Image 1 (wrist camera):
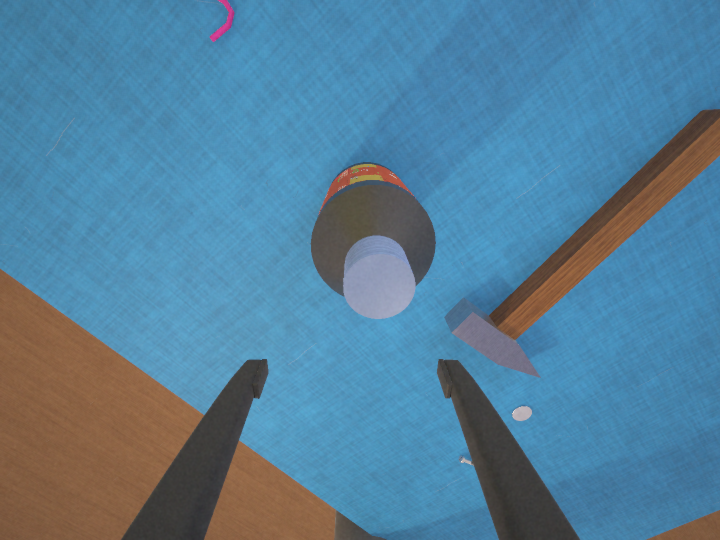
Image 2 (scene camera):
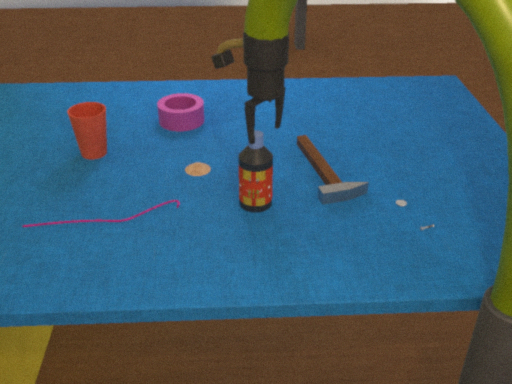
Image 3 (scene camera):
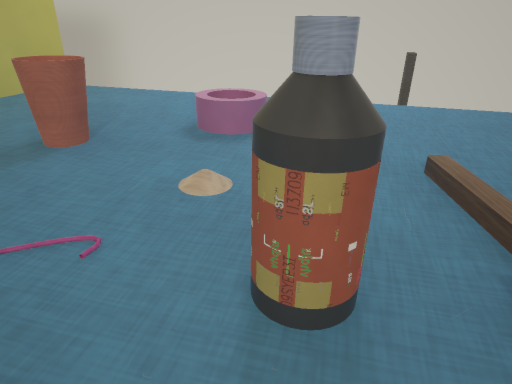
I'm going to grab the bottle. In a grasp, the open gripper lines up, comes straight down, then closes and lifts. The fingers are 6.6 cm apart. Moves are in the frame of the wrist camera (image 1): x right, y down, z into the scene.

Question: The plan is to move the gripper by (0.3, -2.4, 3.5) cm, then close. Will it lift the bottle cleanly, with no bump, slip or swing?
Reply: No

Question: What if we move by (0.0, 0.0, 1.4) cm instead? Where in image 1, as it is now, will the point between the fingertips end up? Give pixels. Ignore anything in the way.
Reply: (353, 356)

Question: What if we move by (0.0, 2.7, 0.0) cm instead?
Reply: (353, 434)

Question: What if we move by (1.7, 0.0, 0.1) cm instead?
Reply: (397, 364)

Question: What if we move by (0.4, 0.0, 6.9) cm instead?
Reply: (361, 332)

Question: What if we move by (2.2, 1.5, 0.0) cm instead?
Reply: (410, 404)

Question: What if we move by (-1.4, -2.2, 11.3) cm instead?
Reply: (336, 290)

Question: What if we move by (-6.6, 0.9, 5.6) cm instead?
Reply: (236, 353)

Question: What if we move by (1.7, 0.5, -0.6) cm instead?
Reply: (397, 382)
